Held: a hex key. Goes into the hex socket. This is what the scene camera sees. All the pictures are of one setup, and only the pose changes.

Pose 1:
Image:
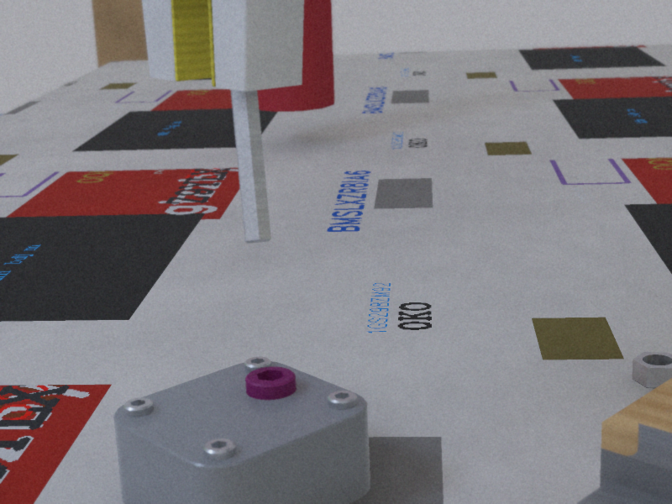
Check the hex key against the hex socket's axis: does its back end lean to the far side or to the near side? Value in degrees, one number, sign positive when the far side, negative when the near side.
19
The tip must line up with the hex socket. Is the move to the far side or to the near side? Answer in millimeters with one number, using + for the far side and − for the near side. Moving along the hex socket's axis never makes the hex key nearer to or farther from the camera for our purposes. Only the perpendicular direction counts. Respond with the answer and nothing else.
4.6
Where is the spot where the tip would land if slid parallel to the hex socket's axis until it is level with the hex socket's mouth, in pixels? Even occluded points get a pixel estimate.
[266, 384]

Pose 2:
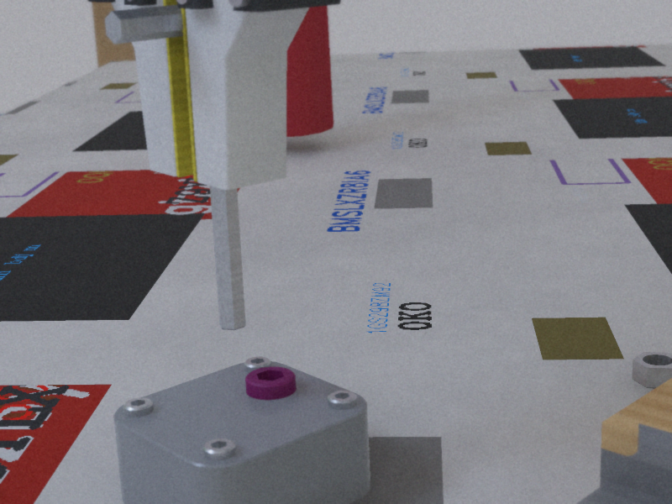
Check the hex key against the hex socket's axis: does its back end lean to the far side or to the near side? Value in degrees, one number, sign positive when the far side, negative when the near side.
0
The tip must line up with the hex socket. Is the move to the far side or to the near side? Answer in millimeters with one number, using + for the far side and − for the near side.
4.4
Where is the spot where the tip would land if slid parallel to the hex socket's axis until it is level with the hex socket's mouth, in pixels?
[236, 386]

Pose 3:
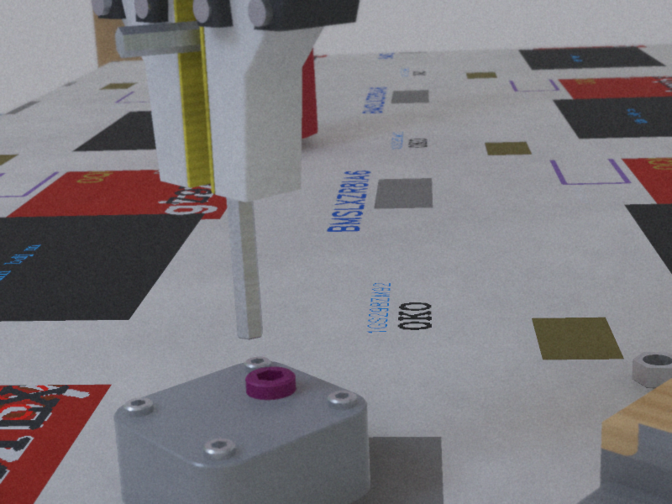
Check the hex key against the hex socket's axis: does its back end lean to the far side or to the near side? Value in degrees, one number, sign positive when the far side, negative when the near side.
3
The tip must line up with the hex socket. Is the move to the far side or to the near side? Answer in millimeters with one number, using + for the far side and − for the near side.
0.8
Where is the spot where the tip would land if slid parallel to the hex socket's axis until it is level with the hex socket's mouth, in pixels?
[253, 378]

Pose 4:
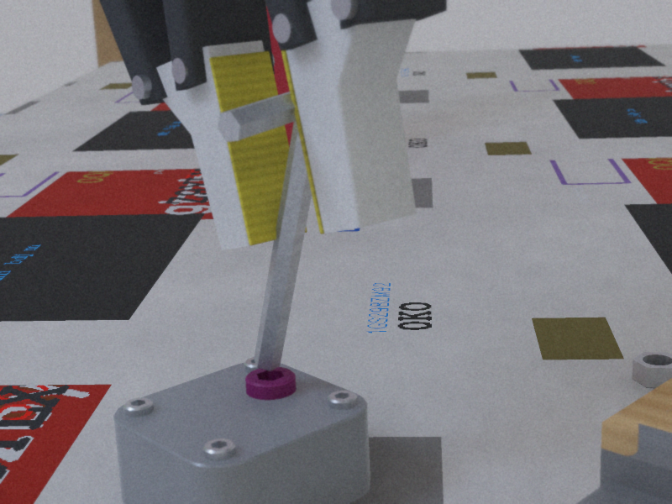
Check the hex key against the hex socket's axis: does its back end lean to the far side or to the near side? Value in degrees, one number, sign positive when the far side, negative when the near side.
-17
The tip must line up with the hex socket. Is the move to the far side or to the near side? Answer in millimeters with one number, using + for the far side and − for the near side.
-1.0
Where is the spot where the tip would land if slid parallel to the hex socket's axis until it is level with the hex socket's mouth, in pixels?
[267, 373]

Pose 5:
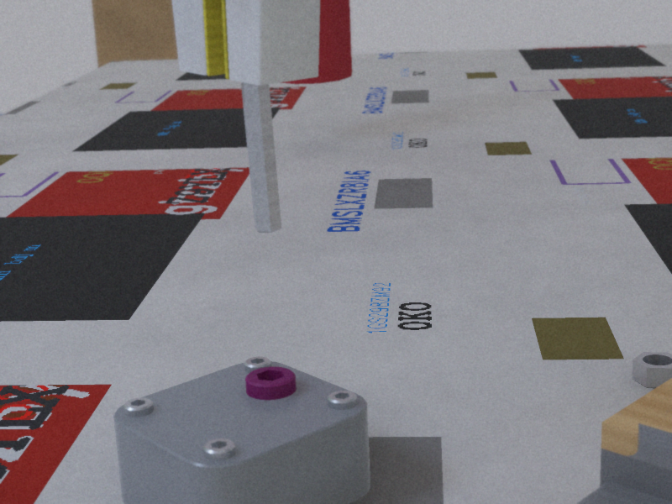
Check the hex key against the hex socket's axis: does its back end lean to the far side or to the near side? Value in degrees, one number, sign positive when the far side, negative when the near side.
-1
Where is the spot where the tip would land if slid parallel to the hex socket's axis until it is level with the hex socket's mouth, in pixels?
[276, 374]

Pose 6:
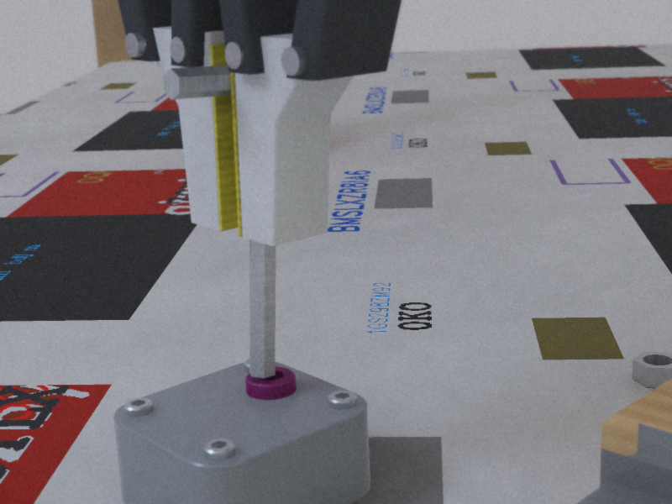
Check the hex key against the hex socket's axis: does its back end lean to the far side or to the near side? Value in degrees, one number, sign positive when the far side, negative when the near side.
2
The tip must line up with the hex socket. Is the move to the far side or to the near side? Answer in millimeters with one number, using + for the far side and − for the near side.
1.1
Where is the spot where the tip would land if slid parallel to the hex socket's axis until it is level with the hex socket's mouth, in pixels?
[262, 378]

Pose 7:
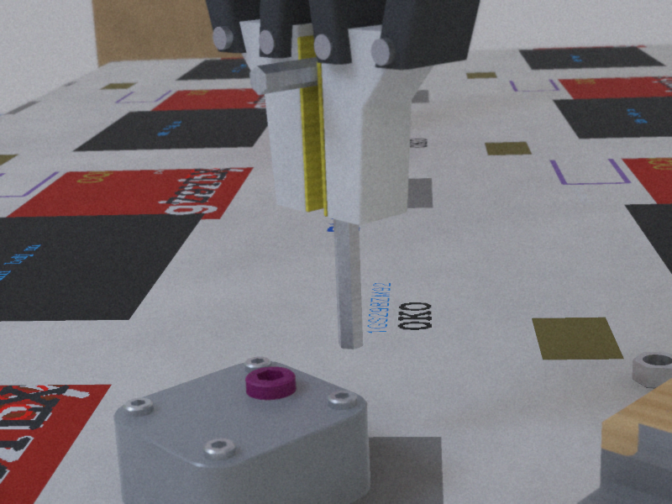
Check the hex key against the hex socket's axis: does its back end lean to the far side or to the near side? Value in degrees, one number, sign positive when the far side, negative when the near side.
0
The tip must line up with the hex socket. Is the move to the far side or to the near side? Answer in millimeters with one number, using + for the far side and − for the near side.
-13.3
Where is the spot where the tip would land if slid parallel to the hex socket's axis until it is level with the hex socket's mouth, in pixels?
[350, 346]

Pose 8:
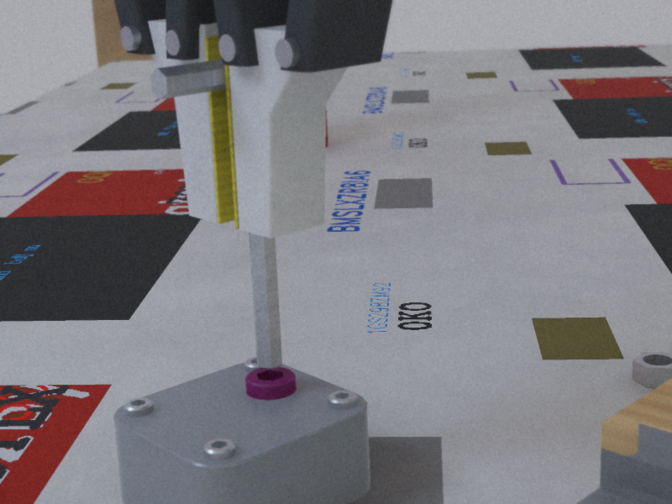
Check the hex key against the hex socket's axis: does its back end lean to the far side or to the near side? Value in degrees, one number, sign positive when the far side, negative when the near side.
0
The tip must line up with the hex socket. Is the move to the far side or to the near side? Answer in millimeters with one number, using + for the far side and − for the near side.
0.0
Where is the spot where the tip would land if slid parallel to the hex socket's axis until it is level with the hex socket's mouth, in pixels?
[270, 375]
